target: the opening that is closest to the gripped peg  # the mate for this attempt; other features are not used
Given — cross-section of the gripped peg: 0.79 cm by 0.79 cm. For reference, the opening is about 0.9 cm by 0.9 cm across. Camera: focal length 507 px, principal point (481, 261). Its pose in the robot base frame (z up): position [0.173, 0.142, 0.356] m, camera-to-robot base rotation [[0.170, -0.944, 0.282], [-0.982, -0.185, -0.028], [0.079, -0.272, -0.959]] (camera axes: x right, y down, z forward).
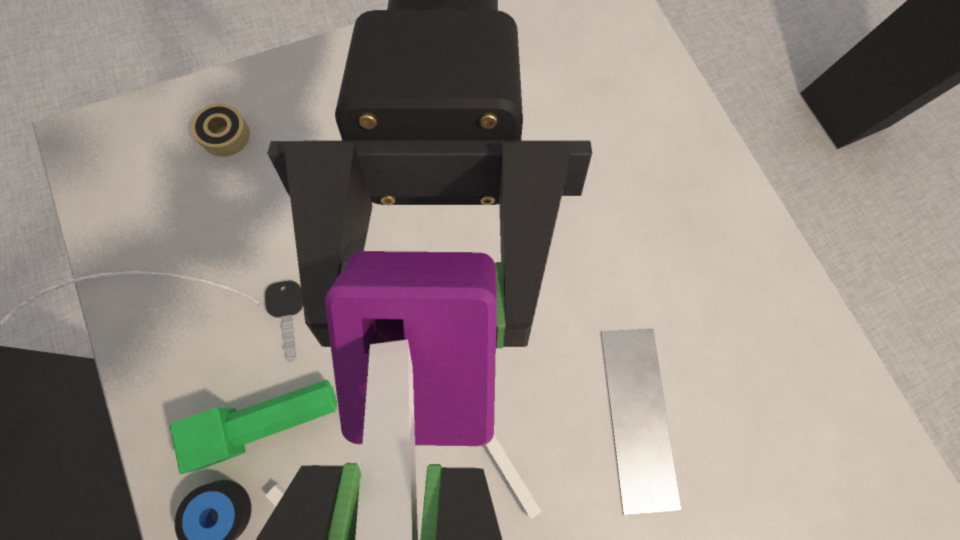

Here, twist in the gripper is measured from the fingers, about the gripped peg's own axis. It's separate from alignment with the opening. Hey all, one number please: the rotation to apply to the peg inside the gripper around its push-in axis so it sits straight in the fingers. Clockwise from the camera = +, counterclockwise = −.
3.6°

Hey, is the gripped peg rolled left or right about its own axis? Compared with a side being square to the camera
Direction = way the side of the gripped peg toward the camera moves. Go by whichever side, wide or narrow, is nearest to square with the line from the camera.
Left

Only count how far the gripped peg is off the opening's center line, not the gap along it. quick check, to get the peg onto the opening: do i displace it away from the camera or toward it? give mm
toward the camera, 1.8 mm

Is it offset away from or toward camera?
Away

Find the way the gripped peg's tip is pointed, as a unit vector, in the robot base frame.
[0.70, 0.20, -0.69]

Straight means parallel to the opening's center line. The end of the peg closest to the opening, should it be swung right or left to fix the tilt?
It should be swung right.

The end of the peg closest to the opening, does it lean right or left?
It leans left.

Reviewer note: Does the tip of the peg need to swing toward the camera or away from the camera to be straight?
The tip needs to swing 4.7° away from the camera.

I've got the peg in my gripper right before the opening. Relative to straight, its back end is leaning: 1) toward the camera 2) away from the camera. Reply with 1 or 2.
2

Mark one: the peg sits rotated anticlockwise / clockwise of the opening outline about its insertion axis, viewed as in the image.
anticlockwise

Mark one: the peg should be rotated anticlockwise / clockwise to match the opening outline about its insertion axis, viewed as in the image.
clockwise

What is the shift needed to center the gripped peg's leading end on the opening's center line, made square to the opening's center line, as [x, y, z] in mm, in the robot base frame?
[1.7, 2.7, 1.5]

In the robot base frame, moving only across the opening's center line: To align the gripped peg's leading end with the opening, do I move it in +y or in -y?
+y
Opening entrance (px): (383, 337)
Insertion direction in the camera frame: [0.01, -0.39, 0.92]
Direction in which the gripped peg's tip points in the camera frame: [-0.14, -0.51, 0.85]
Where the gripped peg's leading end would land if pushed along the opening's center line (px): (394, 348)
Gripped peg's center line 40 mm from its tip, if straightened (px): (341, 514)
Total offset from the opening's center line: 3.5 mm
